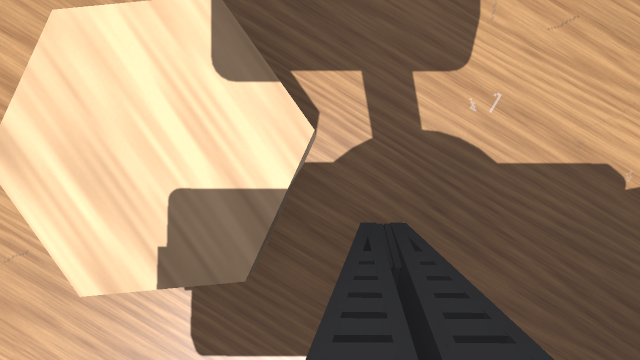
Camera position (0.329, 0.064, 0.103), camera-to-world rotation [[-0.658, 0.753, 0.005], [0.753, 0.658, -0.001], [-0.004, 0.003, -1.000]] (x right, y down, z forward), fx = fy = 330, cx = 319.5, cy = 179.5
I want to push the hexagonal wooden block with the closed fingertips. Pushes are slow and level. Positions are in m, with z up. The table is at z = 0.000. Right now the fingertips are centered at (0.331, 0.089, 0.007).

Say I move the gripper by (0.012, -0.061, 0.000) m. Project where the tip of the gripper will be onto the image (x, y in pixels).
(195, 131)

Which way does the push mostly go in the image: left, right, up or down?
left

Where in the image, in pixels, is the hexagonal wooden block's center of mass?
(163, 148)

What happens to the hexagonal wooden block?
It slides, and turns counterclockwise by about 15° (seen from above).

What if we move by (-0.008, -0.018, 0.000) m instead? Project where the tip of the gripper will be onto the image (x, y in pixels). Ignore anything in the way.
(352, 177)

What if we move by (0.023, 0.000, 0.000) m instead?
(329, 299)

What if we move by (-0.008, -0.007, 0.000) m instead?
(379, 204)
